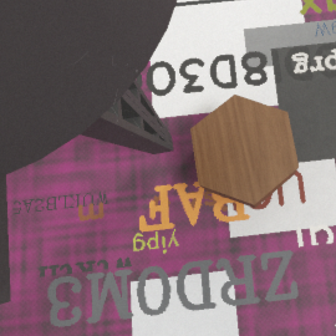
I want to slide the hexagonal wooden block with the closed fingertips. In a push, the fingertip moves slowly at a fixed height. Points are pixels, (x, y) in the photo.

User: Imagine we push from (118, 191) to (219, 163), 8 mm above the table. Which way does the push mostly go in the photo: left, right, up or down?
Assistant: right

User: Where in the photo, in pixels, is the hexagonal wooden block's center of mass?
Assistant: (245, 153)

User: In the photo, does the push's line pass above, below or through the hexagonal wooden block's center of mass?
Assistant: Through it

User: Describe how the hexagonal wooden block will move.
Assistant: It slides along with almost no turn.
